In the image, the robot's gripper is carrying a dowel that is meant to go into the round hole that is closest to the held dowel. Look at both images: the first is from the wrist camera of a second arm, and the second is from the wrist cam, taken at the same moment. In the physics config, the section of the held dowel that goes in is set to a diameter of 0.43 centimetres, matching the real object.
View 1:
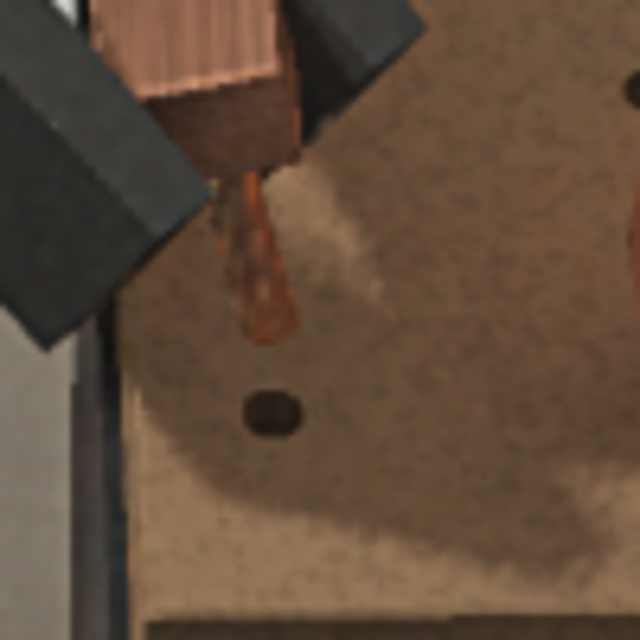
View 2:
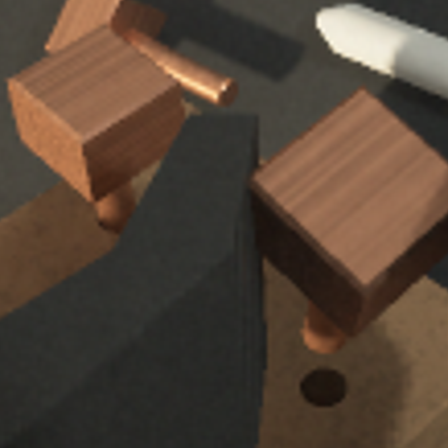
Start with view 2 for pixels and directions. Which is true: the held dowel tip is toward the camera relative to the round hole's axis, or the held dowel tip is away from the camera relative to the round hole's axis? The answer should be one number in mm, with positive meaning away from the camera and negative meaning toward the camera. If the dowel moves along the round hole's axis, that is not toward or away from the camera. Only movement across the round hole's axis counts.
-0.6
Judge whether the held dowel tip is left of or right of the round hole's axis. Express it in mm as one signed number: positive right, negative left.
0.4
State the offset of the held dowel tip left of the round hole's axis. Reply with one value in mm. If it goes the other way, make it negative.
-0.4
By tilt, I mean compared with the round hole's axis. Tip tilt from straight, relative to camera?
15° away from the camera.
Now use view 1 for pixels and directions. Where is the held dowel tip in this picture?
[272, 327]
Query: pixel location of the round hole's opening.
[273, 414]
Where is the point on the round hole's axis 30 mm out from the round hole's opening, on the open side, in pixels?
[300, 142]
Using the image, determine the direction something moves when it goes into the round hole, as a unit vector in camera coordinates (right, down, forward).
[-0.06, 0.70, 0.71]
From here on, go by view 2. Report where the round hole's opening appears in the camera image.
[324, 387]
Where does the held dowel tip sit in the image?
[325, 333]
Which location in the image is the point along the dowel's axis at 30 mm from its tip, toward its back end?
[364, 185]
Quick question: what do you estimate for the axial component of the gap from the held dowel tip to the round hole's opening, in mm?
9.9 mm
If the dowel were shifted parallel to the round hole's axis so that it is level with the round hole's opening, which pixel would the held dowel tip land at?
[328, 391]
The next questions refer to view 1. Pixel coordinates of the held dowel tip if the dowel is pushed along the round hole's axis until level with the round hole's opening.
[263, 413]
